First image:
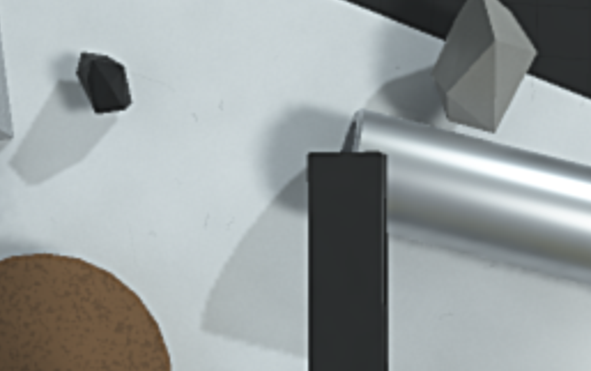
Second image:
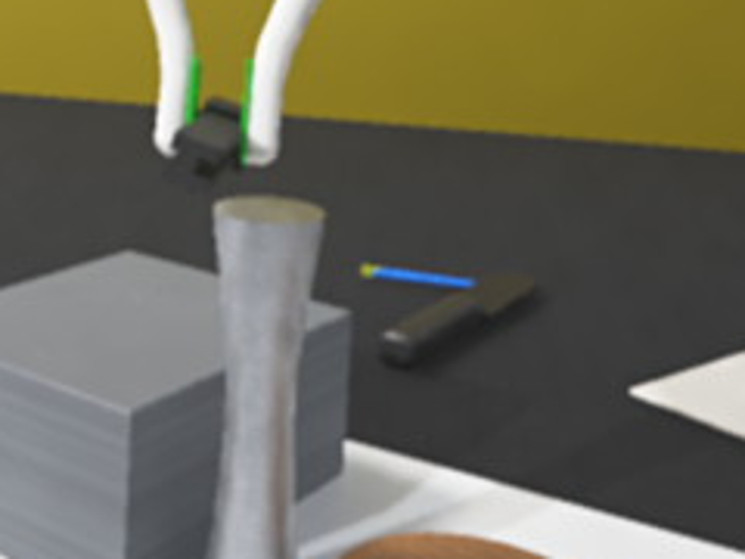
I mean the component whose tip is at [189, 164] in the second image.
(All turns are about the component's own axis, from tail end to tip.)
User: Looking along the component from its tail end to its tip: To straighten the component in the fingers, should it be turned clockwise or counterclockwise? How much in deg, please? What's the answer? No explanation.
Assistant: clockwise, 16 degrees

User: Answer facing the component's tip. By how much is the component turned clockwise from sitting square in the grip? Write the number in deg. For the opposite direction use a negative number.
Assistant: 16

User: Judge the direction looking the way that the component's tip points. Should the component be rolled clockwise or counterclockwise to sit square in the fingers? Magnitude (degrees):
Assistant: clockwise, 16 degrees

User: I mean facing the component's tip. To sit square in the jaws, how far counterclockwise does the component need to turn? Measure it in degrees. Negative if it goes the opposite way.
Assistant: 16
